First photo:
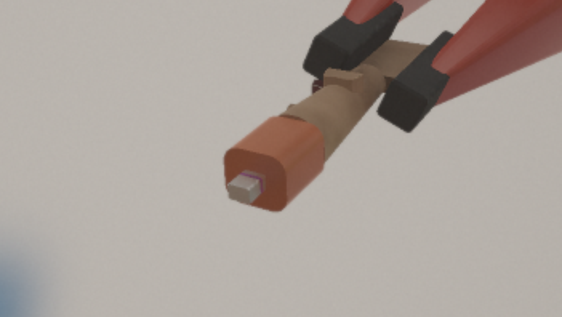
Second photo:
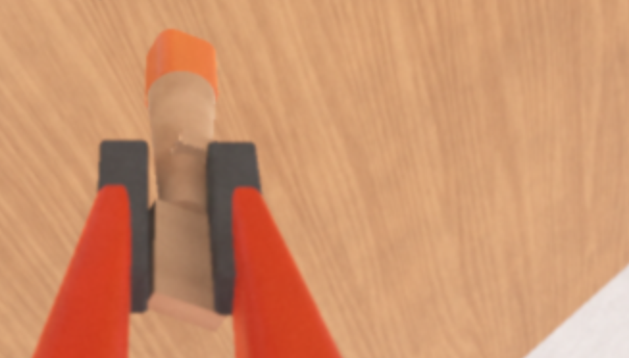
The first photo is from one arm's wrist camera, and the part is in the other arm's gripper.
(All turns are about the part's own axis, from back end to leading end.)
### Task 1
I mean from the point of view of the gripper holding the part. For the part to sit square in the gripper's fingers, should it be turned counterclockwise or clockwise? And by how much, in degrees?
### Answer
23.5 deg counterclockwise
